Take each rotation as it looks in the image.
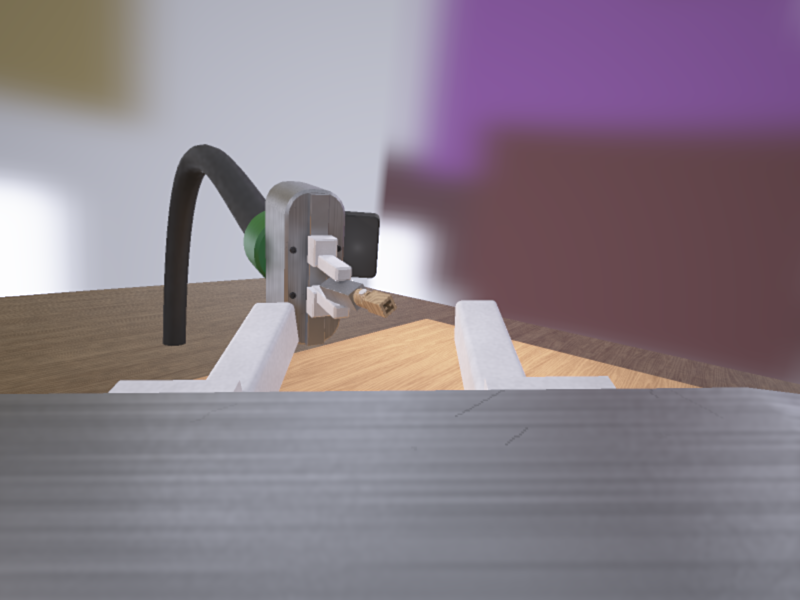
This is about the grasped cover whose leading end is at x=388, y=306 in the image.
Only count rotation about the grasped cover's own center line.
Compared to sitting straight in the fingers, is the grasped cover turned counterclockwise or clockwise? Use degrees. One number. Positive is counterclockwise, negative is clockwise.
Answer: 29.4
